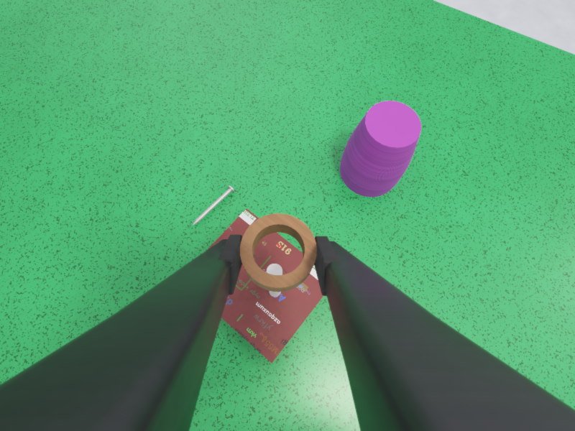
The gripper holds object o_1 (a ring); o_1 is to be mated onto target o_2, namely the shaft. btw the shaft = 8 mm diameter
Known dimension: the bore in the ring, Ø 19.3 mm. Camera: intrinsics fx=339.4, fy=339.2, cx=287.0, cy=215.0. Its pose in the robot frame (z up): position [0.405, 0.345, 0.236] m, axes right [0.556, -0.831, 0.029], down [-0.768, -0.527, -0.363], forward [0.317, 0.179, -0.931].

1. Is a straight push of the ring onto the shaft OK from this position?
Yes. It's lined up and straight, so slide it straight on.

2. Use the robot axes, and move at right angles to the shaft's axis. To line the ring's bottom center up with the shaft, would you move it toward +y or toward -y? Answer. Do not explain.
+y

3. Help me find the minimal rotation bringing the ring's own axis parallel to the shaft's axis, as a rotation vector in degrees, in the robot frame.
[0, 0, 0]

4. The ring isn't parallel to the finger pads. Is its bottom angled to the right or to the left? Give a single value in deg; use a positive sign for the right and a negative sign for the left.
0

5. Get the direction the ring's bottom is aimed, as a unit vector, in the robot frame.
[0.00, 0.00, -1.00]

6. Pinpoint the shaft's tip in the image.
(274, 271)

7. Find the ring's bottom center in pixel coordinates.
(278, 255)

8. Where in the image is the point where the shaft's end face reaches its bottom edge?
(274, 279)

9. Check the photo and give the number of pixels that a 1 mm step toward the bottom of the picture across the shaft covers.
2.0

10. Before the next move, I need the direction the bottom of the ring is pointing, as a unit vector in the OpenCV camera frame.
[-0.03, 0.36, 0.93]

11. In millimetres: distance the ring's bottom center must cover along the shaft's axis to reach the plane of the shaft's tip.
Unclear from nearly end-on: about 26 to 44 mm. A side view would settle it.

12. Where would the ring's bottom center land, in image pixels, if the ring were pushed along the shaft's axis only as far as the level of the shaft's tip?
(278, 274)
